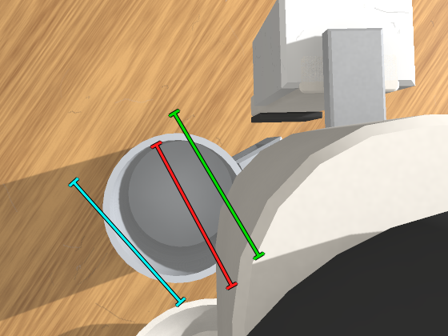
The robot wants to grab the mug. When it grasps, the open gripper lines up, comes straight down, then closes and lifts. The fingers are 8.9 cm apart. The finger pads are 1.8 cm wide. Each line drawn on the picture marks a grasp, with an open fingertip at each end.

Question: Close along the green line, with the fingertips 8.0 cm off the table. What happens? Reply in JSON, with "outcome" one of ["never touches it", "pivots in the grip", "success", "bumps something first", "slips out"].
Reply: {"outcome": "success"}
